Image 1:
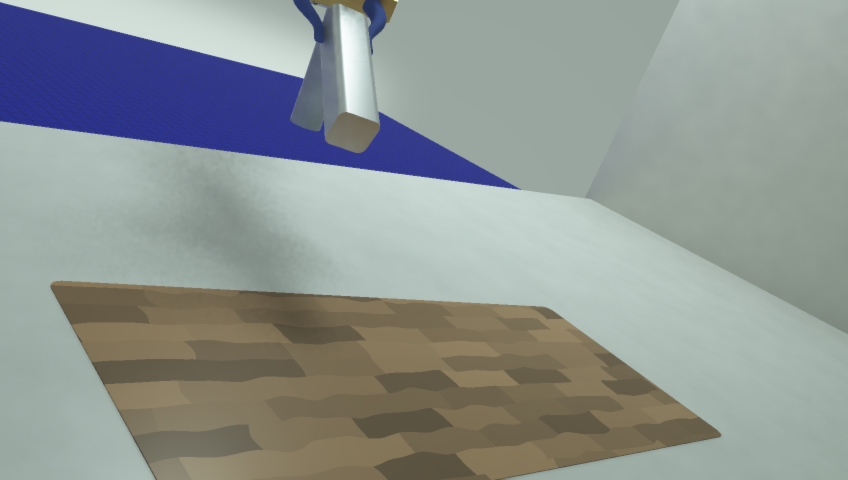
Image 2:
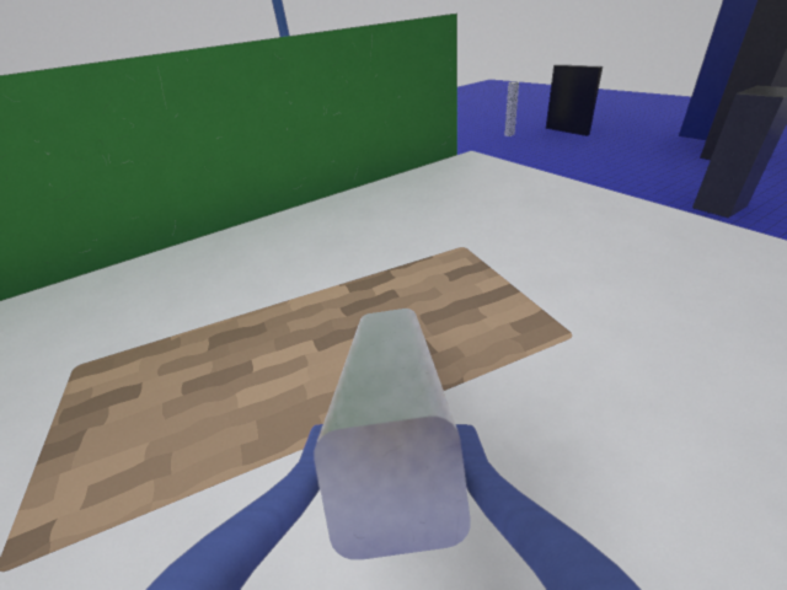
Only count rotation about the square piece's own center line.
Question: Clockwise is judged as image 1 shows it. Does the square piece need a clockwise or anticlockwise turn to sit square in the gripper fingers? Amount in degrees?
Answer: 8 degrees anticlockwise
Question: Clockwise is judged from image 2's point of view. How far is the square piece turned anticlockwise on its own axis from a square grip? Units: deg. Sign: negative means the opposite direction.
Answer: +8
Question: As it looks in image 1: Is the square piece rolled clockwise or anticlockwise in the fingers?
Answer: Clockwise
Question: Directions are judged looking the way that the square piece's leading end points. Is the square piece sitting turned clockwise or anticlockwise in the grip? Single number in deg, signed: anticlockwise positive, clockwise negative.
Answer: +8
